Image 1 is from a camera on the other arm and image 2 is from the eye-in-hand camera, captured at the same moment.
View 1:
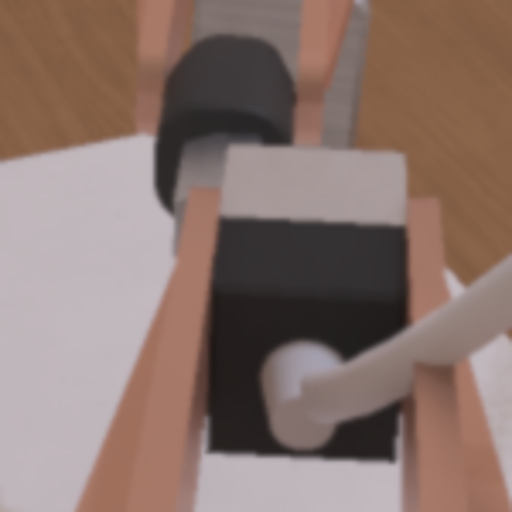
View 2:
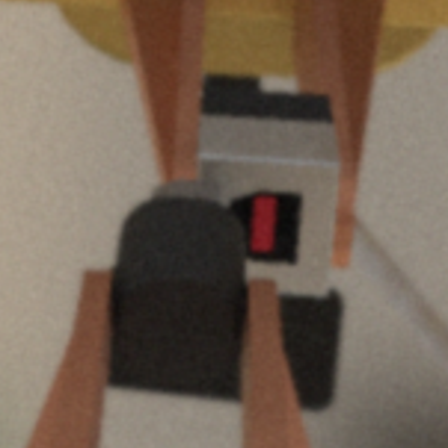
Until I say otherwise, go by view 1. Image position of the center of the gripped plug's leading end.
(213, 233)
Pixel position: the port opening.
(312, 226)
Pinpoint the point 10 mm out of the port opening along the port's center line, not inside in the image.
(315, 173)
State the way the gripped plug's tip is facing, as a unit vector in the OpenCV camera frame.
[-0.02, 0.40, -0.92]
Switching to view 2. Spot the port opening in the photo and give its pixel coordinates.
(263, 227)
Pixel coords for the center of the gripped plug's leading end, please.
(184, 211)
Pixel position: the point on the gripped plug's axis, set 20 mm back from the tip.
(179, 287)
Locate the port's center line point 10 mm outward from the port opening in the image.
(265, 263)
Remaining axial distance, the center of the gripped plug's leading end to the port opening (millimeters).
0.1 mm
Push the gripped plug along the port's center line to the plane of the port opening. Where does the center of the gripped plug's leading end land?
(184, 211)
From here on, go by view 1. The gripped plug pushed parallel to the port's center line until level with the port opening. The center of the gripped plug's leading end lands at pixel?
(213, 234)
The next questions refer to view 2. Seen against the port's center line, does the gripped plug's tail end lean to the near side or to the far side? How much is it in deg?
0 deg
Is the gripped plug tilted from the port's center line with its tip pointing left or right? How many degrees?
0 deg
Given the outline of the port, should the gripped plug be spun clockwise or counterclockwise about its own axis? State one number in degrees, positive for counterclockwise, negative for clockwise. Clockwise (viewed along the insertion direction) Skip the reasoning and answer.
0
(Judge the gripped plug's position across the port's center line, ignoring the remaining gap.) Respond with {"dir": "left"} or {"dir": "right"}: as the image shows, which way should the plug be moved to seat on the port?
{"dir": "right"}
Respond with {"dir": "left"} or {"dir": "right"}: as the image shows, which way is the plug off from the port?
{"dir": "left"}
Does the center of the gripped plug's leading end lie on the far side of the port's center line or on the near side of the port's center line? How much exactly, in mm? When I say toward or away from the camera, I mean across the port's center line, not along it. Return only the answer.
1.8 mm to the near side
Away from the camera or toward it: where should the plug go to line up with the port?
Away from it
